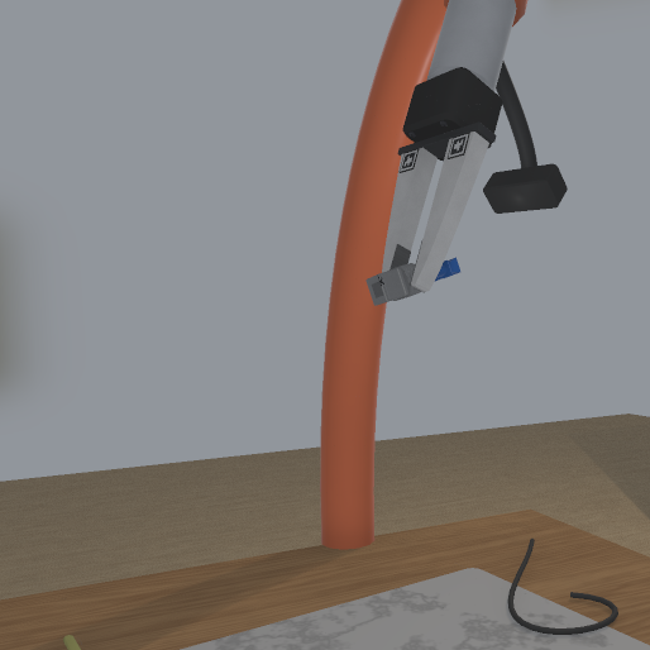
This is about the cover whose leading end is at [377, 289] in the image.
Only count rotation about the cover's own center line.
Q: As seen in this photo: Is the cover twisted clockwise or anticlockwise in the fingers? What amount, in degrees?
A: 11° anticlockwise
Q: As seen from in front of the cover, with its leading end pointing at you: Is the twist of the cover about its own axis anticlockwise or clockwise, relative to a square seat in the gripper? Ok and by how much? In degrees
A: 11° anticlockwise
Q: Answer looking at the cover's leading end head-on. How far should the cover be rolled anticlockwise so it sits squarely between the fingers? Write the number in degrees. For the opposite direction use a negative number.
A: -11
